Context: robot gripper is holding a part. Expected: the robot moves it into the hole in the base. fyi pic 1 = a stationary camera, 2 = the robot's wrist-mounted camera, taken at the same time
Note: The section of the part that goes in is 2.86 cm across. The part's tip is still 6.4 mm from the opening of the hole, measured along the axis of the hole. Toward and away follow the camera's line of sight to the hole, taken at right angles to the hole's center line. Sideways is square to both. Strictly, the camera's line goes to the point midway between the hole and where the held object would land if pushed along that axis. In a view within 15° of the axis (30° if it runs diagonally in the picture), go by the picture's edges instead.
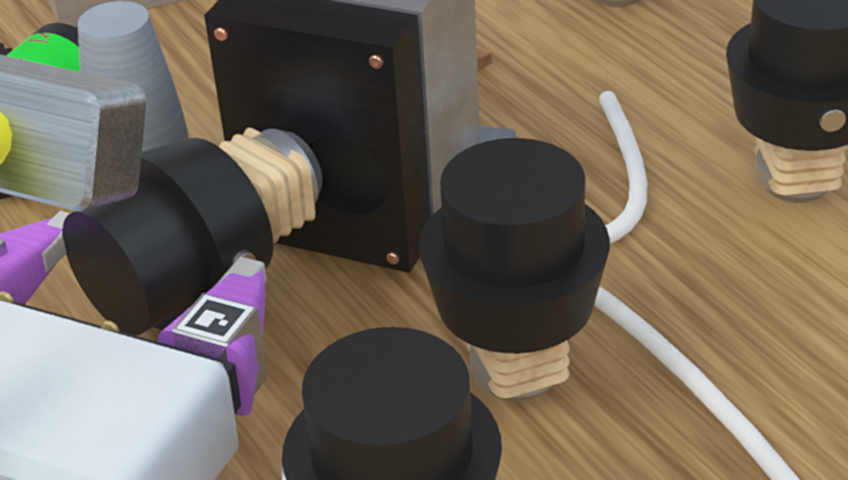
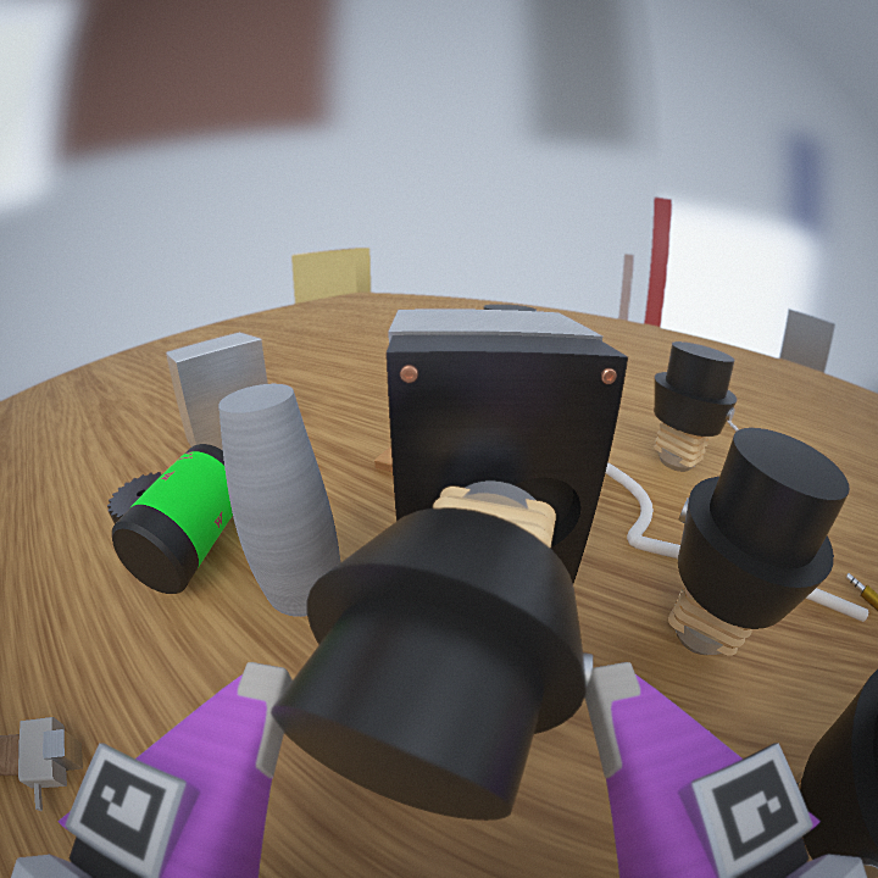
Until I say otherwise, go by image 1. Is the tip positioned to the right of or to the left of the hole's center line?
left
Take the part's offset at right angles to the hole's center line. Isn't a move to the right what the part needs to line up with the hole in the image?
Yes
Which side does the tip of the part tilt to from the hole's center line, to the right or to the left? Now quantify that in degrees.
19° right
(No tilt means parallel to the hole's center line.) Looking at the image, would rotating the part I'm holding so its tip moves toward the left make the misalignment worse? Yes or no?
No
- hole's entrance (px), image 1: [344, 176]
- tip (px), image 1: [297, 163]
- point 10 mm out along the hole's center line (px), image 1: [331, 194]
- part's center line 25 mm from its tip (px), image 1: [237, 198]
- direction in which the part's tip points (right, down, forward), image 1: [0.69, -0.45, 0.56]
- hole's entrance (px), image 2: [535, 518]
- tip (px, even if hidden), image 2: [500, 516]
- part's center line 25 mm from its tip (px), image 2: [476, 576]
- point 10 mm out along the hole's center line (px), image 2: [542, 539]
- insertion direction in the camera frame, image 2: [-0.03, -0.46, 0.89]
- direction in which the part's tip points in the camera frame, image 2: [0.34, -0.40, 0.85]
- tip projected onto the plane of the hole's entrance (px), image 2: [496, 503]
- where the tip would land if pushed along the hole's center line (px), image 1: [306, 152]
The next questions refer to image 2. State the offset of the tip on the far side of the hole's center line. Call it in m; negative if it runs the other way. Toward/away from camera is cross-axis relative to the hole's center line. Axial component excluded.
-0.0105
